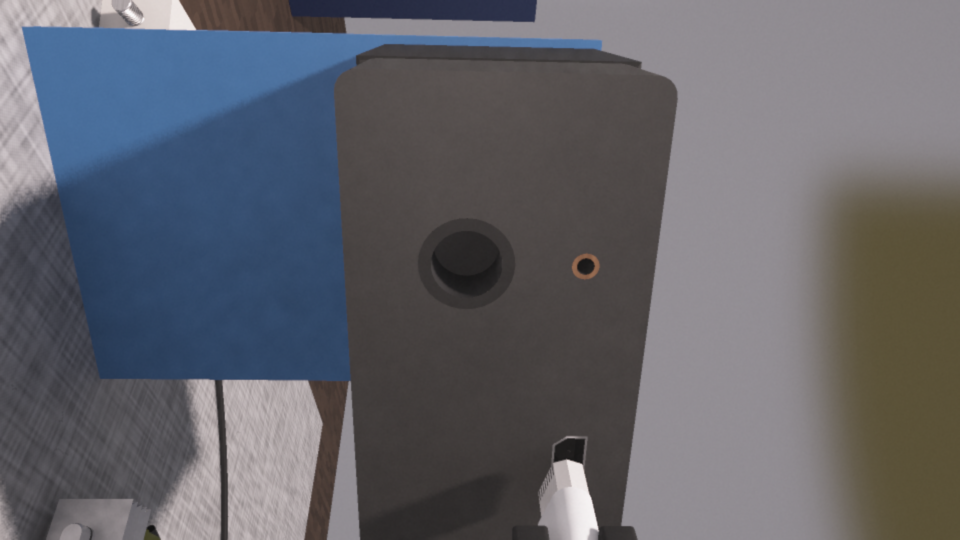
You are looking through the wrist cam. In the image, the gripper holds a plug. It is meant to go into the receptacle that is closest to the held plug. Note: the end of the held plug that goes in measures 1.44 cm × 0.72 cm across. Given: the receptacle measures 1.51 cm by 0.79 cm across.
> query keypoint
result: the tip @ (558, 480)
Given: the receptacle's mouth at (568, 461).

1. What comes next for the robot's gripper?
Turn the plug 19° counterclockwise, as seen from its tail end. Shift the plug 3.6 mm right and 1.5 mm toward the camera. Then slide it straight in.
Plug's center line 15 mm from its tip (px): (565, 523)
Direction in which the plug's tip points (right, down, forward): [0.00, -0.38, 0.92]
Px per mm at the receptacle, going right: 3.8
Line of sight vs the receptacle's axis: 39°

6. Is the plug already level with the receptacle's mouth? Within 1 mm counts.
No
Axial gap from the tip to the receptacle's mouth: 4.9 mm
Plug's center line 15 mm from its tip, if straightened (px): (566, 523)
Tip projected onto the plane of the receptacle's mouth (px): (555, 468)
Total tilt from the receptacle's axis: 1°
